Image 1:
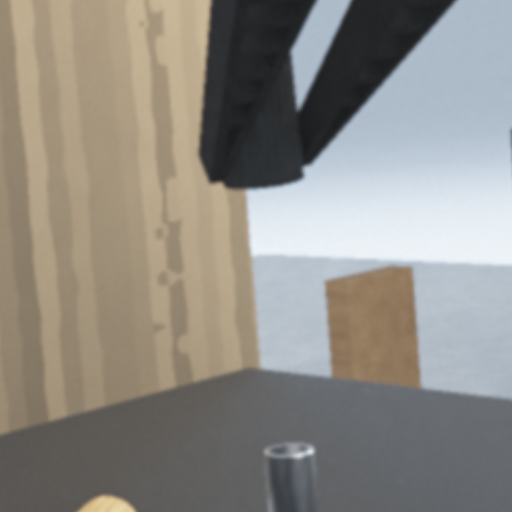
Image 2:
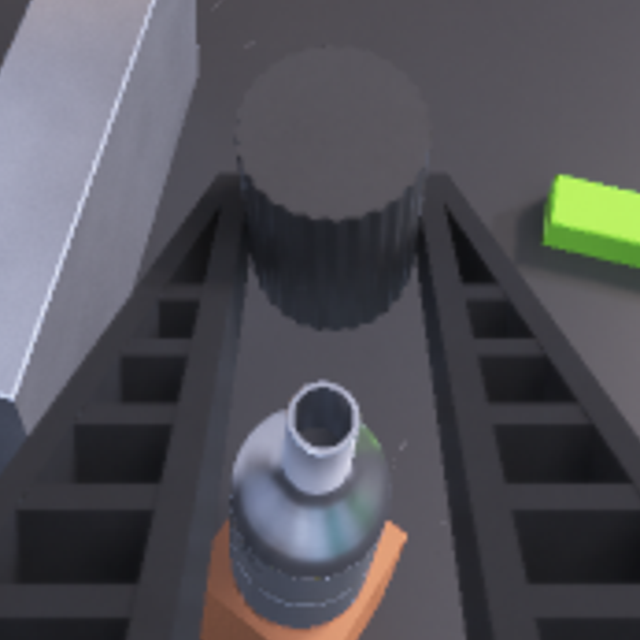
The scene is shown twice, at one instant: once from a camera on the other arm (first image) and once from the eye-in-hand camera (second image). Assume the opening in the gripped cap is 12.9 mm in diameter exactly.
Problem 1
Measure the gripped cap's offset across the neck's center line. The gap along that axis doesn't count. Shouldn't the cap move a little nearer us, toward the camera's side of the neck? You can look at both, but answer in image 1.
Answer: No

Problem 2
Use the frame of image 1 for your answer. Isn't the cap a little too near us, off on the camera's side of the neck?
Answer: Yes

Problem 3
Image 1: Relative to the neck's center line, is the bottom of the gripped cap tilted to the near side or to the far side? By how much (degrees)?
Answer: 6.0° to the far side

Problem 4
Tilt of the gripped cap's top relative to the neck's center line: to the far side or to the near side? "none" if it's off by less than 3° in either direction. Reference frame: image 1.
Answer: near side
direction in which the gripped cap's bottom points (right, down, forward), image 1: [0.11, 0.98, 0.18]

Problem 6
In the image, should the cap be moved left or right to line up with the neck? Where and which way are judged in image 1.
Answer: Right

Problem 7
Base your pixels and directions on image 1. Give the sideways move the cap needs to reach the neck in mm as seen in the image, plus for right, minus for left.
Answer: +0.9 mm
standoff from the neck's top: 60.4 mm
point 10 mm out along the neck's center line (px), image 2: (328, 391)
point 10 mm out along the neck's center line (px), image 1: (285, 405)
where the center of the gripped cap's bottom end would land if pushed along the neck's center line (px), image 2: (304, 444)
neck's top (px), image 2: (323, 417)
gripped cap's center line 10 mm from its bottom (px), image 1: (258, 136)
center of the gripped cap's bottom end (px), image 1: (263, 181)
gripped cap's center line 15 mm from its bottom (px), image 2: (333, 190)
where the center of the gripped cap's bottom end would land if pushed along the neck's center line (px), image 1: (285, 455)
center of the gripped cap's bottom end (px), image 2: (333, 251)
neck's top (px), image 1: (288, 449)

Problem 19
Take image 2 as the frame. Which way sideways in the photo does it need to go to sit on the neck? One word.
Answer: right
